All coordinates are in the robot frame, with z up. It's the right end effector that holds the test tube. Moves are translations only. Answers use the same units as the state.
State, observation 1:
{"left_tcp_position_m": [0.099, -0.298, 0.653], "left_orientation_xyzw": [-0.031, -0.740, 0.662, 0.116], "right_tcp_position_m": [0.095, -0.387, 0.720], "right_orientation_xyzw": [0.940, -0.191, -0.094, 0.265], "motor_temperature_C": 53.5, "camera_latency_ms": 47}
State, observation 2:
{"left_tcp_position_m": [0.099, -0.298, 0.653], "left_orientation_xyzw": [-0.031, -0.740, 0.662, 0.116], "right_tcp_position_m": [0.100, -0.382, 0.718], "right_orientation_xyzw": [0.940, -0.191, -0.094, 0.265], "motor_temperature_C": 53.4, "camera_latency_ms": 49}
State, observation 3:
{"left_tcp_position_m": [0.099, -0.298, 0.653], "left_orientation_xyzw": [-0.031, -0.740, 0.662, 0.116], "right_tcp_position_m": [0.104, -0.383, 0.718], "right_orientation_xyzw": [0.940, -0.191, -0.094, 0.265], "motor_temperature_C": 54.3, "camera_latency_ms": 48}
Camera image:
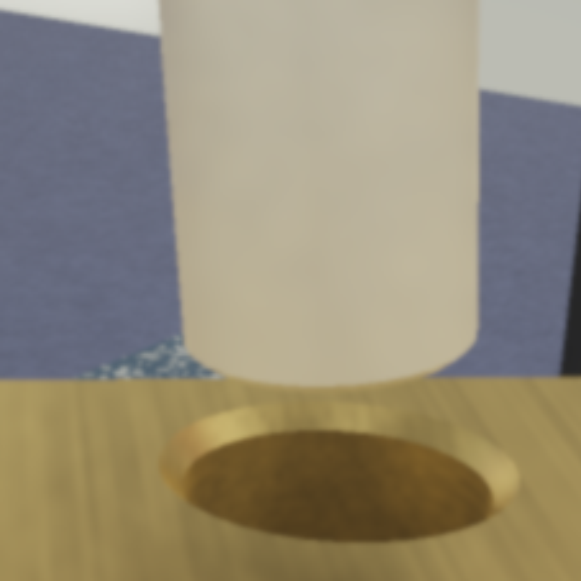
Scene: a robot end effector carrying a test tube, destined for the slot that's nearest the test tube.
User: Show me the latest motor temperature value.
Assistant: 54.3 C
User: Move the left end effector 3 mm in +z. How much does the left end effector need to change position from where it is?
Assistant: [0.000, 0.000, 0.003]
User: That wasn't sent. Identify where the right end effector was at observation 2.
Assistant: [0.100, -0.382, 0.718]
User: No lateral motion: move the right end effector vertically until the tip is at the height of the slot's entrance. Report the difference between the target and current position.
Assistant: [0.000, 0.000, -0.011]
